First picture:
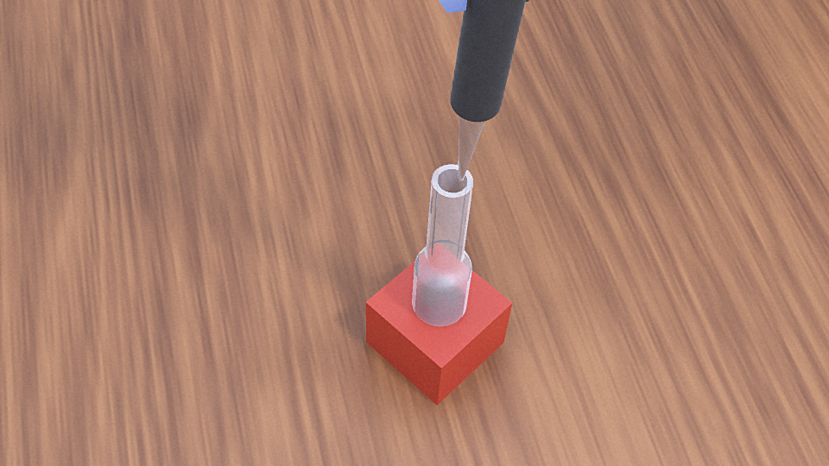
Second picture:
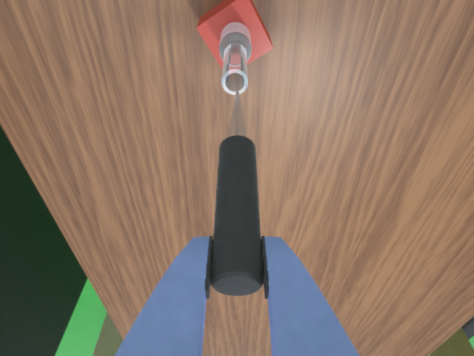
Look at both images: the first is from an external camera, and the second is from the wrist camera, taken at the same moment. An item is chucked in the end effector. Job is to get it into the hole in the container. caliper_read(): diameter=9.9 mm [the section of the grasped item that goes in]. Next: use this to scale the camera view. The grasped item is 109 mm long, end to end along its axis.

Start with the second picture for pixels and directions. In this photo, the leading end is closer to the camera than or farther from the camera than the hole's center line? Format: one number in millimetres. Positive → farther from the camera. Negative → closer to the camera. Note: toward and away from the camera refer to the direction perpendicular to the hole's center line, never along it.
+4
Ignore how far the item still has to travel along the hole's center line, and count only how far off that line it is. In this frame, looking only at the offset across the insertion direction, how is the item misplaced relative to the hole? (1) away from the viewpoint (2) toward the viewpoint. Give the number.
1
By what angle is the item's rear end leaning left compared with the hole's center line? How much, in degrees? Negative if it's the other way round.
+0.1
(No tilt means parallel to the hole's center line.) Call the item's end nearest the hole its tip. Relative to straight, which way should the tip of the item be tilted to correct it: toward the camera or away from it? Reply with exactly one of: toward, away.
away
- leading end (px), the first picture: (460, 178)
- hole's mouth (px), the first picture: (452, 180)
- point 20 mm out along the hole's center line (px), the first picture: (456, 145)
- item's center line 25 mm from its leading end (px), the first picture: (468, 139)
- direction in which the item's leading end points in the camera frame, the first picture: [-0.06, 0.47, 0.88]
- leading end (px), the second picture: (237, 92)
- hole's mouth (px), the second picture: (234, 82)
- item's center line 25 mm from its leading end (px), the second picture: (237, 120)
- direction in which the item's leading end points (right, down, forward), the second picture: [0.00, -0.73, 0.68]
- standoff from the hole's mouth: 5 mm
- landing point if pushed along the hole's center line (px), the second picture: (237, 88)
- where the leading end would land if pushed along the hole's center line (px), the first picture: (459, 188)
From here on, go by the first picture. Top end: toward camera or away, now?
toward
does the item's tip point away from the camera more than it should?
yes
